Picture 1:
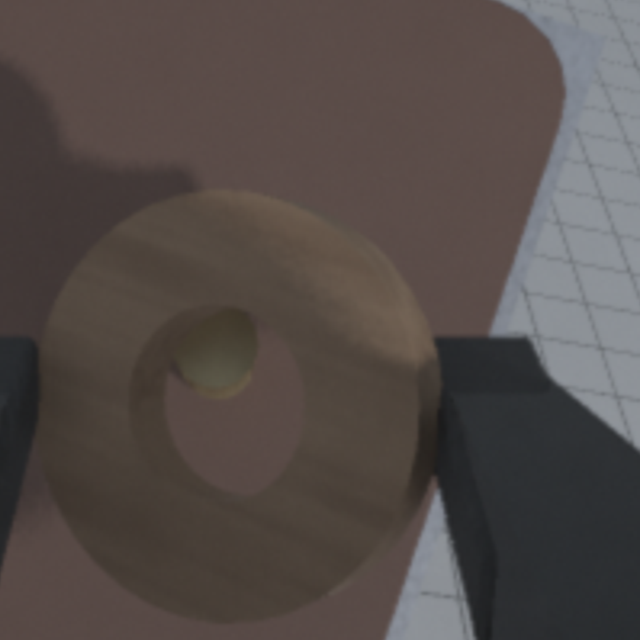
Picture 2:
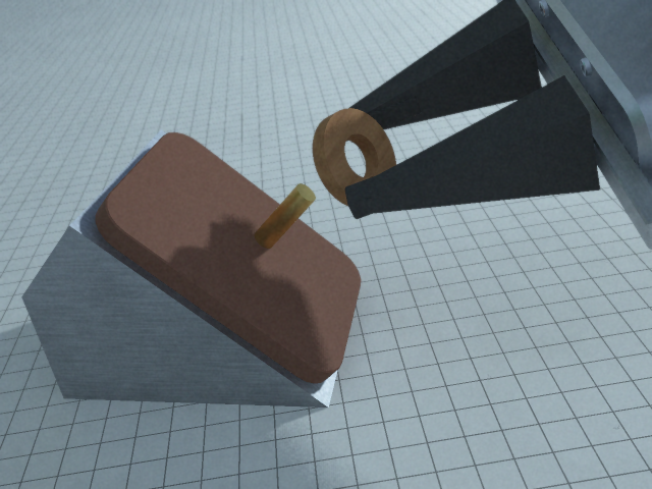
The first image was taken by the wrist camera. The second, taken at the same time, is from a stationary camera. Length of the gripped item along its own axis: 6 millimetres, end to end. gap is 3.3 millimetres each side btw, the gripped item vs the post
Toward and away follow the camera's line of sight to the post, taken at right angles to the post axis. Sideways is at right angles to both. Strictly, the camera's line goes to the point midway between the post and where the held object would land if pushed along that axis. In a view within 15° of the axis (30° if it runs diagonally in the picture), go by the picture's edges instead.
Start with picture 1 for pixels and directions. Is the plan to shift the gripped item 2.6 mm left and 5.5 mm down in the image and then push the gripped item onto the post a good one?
Not yet. That move goes the wrong way. Tilt the gripped item's rear end 25.8 degrees right and 4.5 degrees up in the image, pivoting on its leading end. Move the gripped item 2.6 mm left and 5.5 mm up in the image. Then guide it straight on.
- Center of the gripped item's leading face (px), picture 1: (247, 400)
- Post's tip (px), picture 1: (215, 343)
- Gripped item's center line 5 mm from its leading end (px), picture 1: (218, 403)
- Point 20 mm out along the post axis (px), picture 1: (212, 322)
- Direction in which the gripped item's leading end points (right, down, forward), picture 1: [0.44, 0.08, 0.90]
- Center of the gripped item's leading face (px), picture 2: (349, 161)
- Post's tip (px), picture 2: (306, 192)
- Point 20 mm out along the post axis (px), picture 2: (344, 149)
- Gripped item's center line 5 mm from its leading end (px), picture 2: (360, 156)
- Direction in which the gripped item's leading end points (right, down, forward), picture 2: [-0.65, 0.22, 0.73]
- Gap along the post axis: 15.9 mm
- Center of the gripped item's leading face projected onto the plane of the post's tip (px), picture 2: (319, 194)
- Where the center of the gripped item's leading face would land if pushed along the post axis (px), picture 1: (245, 407)

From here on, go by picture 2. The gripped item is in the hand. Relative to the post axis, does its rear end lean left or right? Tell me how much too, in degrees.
Right, 16.6 degrees
